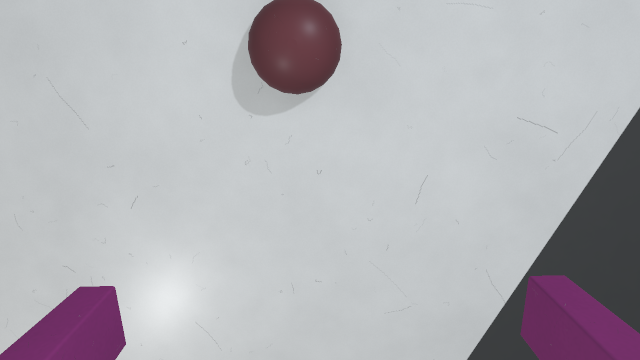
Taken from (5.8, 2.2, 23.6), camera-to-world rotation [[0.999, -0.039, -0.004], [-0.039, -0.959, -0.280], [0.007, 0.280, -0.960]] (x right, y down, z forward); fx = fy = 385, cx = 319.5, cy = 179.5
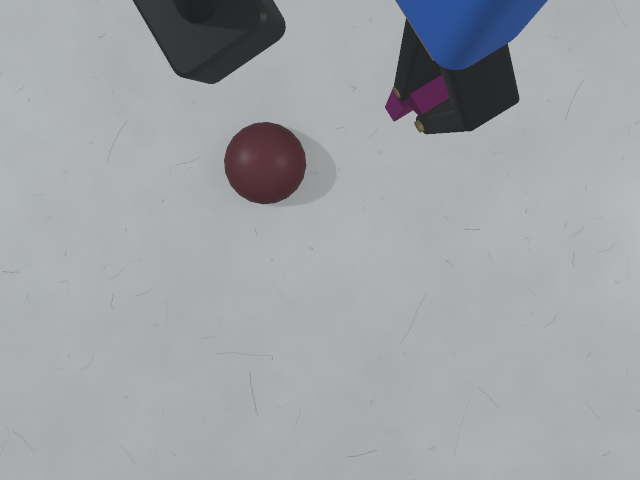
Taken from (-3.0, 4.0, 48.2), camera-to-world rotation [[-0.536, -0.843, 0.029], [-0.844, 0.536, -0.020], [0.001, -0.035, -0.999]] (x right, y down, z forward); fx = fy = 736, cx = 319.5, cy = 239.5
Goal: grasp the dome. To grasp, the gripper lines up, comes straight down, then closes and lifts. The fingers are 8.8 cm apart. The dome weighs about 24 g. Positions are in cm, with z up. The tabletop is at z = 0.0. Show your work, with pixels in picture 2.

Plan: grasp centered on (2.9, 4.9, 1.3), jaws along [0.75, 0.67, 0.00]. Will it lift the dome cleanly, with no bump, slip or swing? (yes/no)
Open fingertips: (191, 176) and (323, 214)
Their height above the table: 1.3 cm
Way in: clear.
The fingers overlap it by 0.9 cm from their tips.
They meet a corner or a slope.
That's too steep for friction to hold.
Answer: no
